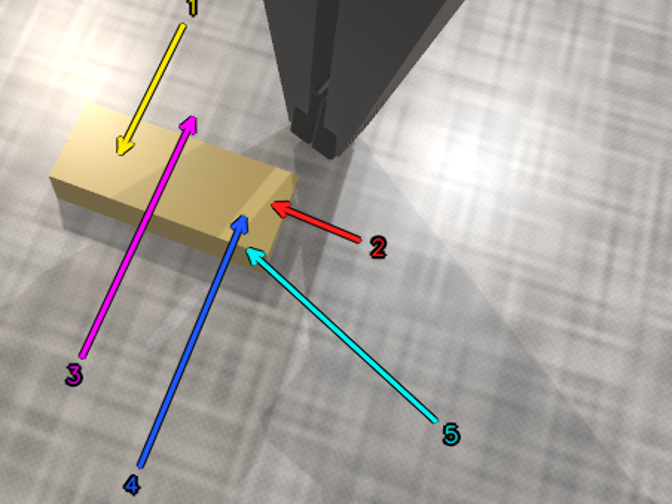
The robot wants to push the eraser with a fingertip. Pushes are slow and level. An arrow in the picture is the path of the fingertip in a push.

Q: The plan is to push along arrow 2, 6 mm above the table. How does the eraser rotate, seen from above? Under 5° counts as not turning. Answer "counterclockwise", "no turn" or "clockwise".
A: no turn
